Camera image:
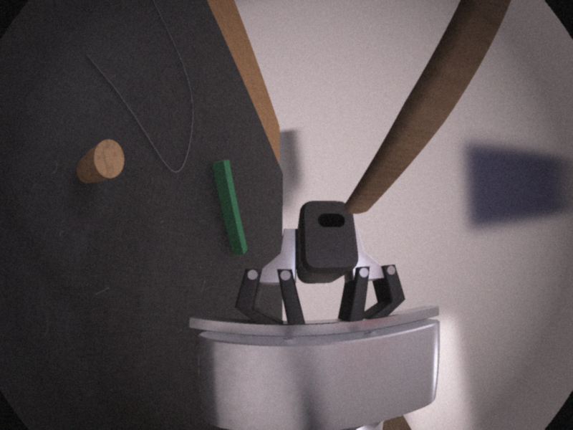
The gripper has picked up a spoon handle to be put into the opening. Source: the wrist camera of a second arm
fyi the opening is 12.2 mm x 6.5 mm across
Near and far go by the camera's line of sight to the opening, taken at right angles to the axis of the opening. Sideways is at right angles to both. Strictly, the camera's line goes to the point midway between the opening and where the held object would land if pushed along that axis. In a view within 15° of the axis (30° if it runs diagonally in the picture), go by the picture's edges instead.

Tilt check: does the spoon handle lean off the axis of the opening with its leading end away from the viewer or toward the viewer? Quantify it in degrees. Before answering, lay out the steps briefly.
Leading end at (353, 210)
50 mm back along its center line: (426, 111)
If it were straight, that would be at (416, 95)
The difference has a component of 8.4 px toward the viewer
At about 2.06 px/mm, that's 8.4 / 2.06 = 4.1 mm
Its back end leans asin(4.1 / 50) = 5° that way, so its leading end points away from the viewer
Answer: 5° away
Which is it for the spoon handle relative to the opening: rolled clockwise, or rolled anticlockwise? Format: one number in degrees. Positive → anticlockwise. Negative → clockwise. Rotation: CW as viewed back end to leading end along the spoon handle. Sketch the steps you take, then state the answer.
Across its leading end, its midline runs from (346, 210) to (360, 211)
Matched to the opening, that would run from (346, 210) to (360, 210)
So it's rolled about 1° clockwise
Answer: -1
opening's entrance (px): (331, 220)
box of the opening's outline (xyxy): [317, 213, 345, 227]
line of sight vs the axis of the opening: 27°
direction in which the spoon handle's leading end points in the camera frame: [0.00, 0.34, 0.94]
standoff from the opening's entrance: 13.7 mm
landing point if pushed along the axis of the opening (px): (344, 225)
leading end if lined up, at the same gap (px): (338, 205)
